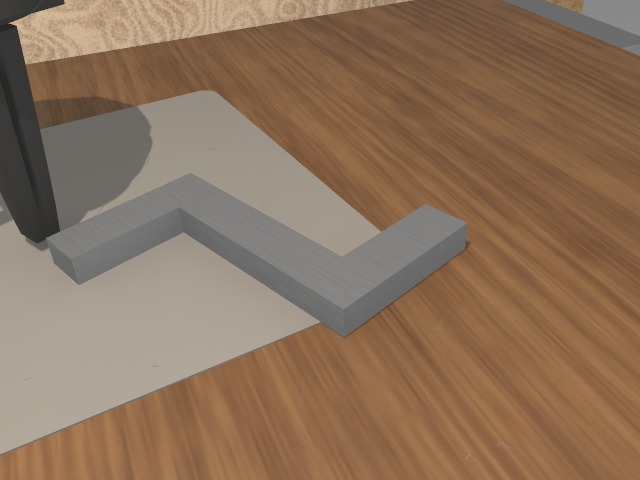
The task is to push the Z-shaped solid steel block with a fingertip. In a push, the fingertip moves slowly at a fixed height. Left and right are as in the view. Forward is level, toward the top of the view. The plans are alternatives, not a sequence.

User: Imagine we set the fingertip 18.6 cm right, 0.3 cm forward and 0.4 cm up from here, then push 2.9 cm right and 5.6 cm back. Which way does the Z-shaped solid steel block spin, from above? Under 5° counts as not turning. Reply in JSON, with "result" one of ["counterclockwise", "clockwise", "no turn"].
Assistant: {"result": "clockwise"}

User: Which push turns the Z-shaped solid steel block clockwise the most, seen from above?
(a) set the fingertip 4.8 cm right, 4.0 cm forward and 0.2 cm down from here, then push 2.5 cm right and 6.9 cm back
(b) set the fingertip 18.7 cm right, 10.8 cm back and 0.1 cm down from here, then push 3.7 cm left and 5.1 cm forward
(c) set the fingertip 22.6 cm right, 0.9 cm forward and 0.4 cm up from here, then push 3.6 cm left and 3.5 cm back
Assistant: (c)

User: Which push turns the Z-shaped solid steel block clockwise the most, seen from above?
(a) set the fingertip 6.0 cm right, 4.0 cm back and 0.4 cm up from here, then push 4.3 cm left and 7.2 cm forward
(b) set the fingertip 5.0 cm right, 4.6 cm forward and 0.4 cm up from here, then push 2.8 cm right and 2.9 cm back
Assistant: (a)

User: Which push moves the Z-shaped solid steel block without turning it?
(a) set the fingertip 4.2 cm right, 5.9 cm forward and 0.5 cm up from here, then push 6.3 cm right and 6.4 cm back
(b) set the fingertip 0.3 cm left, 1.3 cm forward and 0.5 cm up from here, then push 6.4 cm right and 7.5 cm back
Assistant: (a)

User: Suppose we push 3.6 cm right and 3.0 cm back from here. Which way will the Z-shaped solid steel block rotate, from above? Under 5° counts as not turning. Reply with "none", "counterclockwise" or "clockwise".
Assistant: counterclockwise

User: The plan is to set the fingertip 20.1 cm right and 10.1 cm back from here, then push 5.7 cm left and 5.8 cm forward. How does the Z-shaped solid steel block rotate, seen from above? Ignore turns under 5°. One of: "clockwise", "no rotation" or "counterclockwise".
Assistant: no rotation

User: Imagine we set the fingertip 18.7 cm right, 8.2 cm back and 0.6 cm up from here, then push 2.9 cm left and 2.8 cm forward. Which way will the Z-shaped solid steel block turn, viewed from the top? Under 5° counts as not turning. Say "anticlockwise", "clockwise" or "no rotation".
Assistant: no rotation

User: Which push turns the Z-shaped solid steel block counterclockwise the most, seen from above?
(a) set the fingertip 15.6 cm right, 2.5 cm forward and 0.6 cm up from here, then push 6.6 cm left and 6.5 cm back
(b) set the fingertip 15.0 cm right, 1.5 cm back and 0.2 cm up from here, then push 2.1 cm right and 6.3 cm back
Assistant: (a)

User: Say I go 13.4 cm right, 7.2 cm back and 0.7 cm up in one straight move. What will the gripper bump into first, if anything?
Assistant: The Z-shaped solid steel block

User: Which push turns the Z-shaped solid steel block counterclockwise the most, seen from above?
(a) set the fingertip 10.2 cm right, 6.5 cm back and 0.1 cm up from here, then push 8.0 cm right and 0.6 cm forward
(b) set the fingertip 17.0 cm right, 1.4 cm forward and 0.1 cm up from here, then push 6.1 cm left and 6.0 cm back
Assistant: (a)
